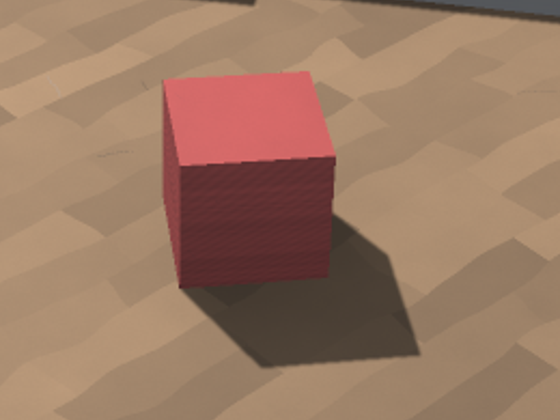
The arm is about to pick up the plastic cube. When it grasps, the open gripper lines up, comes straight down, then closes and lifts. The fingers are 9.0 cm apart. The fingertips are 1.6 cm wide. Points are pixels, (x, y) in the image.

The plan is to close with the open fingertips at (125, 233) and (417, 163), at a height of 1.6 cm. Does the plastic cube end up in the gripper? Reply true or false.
true
